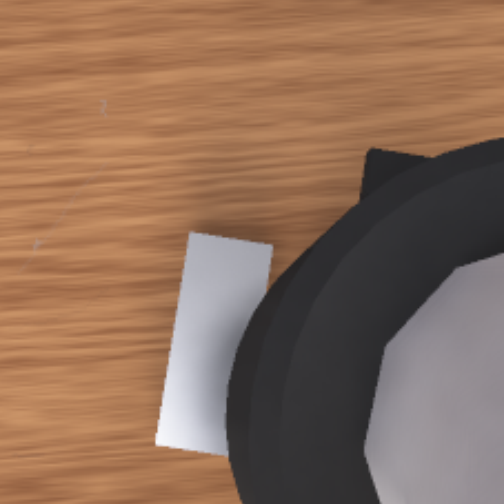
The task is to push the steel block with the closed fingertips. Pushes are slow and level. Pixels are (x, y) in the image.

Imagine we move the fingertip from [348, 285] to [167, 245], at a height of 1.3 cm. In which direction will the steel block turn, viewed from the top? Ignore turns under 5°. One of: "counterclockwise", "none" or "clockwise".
counterclockwise
